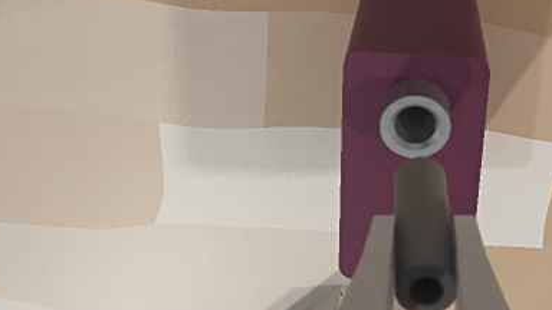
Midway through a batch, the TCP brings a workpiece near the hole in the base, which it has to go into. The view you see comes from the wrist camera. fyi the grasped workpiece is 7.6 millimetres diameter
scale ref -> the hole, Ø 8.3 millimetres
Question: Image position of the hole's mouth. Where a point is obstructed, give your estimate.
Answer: [415, 127]
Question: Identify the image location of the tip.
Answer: [420, 178]
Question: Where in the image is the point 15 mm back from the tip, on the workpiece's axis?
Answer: [423, 244]
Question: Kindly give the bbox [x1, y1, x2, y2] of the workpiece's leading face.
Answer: [394, 156, 445, 200]
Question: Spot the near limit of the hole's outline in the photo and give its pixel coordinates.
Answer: [415, 108]
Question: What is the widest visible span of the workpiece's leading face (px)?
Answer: 51 px
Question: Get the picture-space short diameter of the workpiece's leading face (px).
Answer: 43 px
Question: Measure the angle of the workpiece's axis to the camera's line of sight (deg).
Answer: 33°
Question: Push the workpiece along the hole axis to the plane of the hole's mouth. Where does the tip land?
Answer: [421, 86]
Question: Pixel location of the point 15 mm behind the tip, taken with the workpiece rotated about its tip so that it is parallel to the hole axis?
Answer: [419, 245]
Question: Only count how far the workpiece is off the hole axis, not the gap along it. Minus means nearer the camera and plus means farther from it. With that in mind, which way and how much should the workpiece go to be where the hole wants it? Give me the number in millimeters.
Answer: +8.8 mm
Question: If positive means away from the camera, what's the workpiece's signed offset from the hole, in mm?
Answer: -8.8 mm
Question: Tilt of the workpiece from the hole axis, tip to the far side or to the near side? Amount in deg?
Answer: 0°
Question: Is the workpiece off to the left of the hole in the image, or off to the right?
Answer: It's off to the right.
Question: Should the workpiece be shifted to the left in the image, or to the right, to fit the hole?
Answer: It should be shifted to the left.
